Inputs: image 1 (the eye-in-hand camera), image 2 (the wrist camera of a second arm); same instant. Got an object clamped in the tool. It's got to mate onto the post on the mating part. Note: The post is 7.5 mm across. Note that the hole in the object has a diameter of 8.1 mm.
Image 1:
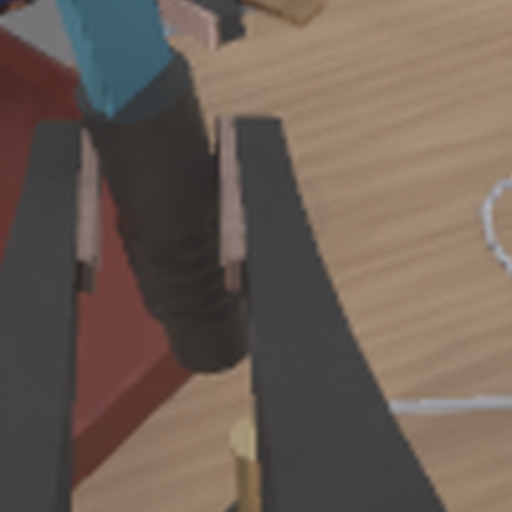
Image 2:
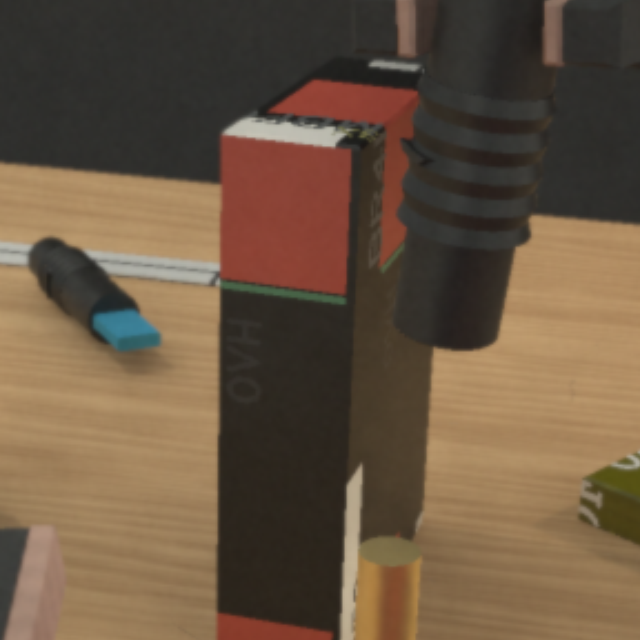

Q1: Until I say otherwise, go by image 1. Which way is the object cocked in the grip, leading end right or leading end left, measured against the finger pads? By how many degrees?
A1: 11.6 deg right

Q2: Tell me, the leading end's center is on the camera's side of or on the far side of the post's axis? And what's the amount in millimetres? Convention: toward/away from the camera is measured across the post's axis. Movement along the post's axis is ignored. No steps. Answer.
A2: 1.5 mm to the camera's side

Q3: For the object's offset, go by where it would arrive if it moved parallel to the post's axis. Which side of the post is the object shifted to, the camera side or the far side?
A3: The camera side, 1.5 mm.

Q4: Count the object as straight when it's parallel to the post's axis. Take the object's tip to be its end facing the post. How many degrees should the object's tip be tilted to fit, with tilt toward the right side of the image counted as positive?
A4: -6.6°

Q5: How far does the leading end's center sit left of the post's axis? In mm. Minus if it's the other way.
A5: 4.6

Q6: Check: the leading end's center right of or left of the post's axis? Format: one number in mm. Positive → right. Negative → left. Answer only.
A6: -4.6
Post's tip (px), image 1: [253, 437]
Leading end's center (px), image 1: [212, 338]
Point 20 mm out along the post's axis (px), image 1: [247, 363]
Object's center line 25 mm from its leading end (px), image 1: [176, 221]
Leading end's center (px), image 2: [444, 328]
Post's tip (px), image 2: [389, 551]
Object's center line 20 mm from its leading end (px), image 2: [475, 159]
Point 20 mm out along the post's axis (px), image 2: [398, 396]
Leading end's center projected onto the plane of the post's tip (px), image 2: [429, 555]
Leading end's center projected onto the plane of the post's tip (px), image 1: [225, 449]

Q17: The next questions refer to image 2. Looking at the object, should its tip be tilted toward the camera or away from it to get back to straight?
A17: toward

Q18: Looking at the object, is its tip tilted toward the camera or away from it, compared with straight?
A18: away

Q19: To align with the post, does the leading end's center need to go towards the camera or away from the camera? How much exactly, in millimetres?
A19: 0.4 mm away

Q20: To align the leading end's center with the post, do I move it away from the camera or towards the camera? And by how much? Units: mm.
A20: 0.4 mm away

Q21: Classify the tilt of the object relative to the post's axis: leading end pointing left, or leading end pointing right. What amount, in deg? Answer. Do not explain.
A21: 6.0 deg left

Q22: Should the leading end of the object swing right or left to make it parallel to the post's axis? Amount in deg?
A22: 6.0 deg right
